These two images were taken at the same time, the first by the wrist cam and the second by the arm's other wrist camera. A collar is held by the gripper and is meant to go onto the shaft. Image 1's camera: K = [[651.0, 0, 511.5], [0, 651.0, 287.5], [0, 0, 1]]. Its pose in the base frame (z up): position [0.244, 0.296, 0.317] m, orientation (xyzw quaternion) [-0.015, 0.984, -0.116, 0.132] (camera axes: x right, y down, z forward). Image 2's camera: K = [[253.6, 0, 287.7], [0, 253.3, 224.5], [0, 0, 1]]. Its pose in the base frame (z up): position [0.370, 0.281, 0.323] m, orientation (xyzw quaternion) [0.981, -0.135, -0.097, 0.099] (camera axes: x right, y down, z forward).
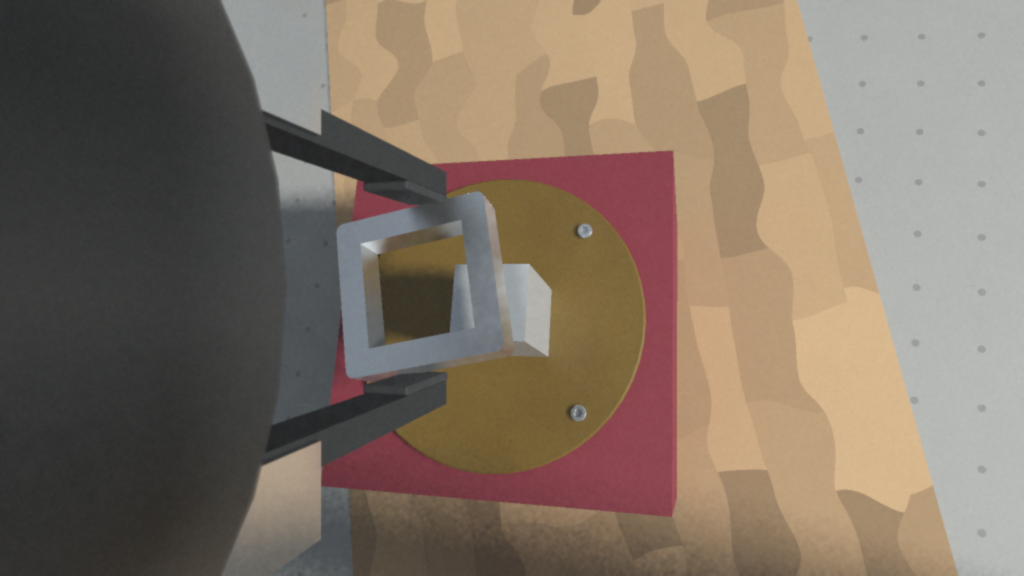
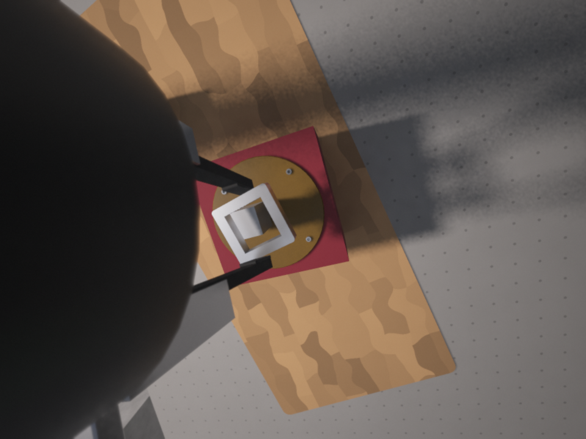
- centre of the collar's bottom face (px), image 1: (430, 292)
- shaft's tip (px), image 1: (488, 301)
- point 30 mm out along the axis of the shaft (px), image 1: (452, 275)
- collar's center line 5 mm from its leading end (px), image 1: (422, 288)
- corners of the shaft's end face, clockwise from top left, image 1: (455, 264), (529, 263), (524, 341), (449, 339)
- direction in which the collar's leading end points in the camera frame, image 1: [0.26, 0.23, 0.94]
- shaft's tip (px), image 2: (245, 224)
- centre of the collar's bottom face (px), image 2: (256, 223)
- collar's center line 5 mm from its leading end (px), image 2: (254, 224)
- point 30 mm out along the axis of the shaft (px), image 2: (229, 234)
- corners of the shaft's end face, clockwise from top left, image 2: (227, 214), (253, 206), (263, 234), (236, 241)
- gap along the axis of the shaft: 11 mm
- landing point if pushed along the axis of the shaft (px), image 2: (261, 219)
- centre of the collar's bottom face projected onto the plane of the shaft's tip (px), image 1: (445, 301)
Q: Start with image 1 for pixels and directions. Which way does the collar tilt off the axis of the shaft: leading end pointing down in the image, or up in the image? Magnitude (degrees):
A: 0 degrees
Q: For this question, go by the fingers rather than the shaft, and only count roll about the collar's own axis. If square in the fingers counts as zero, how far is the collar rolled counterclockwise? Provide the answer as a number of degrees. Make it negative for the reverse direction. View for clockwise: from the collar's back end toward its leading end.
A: 12
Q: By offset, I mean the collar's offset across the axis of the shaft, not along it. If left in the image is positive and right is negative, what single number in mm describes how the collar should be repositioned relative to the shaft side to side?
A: -13 mm
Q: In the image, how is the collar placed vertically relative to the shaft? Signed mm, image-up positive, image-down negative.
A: +1 mm
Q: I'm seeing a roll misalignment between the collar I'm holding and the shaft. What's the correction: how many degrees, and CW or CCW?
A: 12° CW
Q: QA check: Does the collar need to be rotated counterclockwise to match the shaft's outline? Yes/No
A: No
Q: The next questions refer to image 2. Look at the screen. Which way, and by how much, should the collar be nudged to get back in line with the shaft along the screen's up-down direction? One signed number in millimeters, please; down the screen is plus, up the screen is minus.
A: +4 mm
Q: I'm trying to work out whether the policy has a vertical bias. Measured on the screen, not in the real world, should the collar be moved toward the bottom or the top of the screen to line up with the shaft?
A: Bottom
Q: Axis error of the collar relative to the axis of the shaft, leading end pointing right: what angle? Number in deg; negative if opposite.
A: 0
